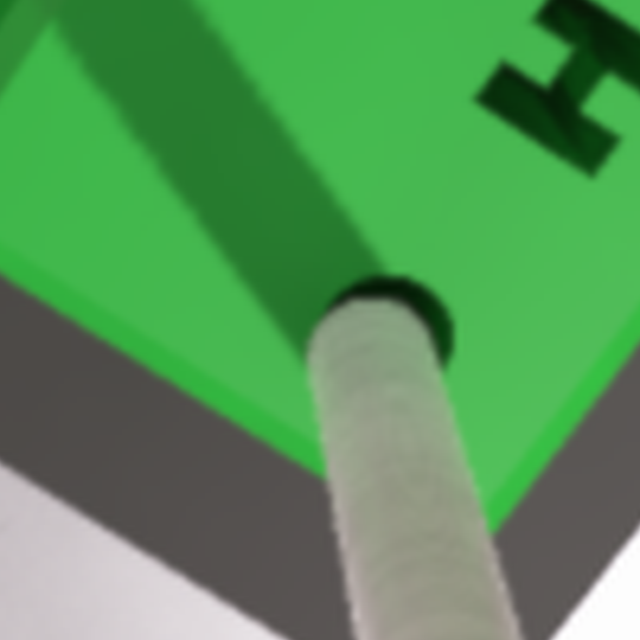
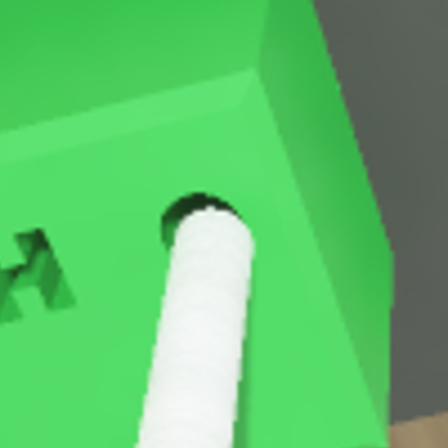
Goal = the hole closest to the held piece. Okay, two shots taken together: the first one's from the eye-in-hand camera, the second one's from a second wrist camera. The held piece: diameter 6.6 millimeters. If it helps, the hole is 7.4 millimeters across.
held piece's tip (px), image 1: (370,358)
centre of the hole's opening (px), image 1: (386,339)
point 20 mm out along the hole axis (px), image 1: (427,464)
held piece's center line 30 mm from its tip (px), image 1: (422,575)
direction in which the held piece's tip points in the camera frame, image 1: [0.06, -0.33, 0.94]
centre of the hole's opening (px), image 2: (202,232)
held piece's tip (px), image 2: (214,244)
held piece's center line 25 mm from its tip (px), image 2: (191,397)
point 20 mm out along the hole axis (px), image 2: (179,349)
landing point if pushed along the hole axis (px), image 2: (215,235)
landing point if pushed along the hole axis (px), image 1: (367,348)
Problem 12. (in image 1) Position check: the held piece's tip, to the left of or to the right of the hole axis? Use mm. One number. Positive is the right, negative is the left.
-1.1
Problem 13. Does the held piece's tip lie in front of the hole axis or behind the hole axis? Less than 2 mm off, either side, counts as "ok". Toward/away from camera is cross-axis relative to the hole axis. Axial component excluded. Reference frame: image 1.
ok
